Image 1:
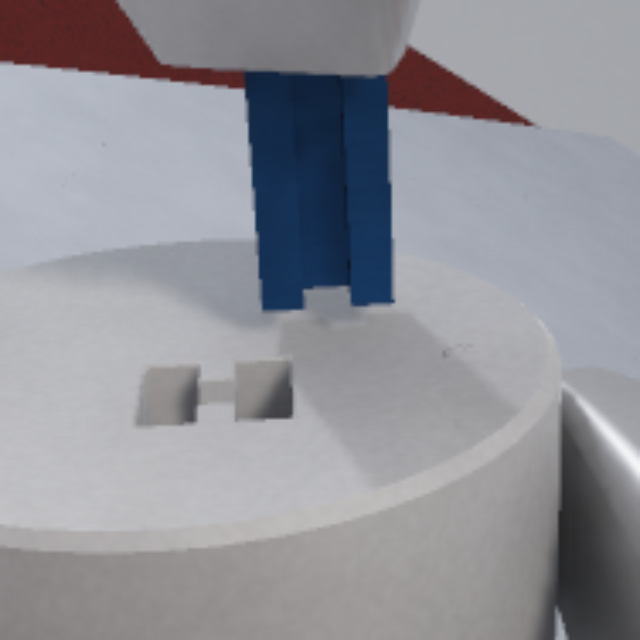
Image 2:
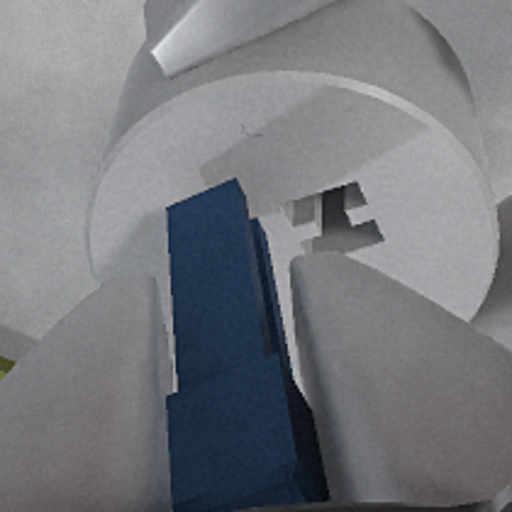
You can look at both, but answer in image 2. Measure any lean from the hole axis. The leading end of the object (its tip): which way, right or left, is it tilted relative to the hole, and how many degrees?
Left, 9°

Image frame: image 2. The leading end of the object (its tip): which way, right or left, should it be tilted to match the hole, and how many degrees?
Right, 9°

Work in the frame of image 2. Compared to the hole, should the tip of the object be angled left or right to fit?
Right.

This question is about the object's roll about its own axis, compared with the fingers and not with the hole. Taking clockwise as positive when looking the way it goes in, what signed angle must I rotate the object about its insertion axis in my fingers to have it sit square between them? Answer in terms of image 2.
19°

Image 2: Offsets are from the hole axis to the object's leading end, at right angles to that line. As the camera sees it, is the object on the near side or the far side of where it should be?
the near side

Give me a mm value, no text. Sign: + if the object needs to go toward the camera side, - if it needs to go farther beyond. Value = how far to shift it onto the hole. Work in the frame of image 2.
-2

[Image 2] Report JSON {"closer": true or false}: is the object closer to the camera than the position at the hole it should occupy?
{"closer": true}

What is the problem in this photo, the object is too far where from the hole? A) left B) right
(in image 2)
A

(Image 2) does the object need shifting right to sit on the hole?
yes

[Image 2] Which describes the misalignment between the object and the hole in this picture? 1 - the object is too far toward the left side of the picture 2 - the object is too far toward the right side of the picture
1

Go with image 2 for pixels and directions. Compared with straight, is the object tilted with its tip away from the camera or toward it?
It's tilted with its tip away from the camera.

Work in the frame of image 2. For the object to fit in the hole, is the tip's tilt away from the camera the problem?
Yes

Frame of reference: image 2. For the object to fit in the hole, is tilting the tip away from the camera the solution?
No
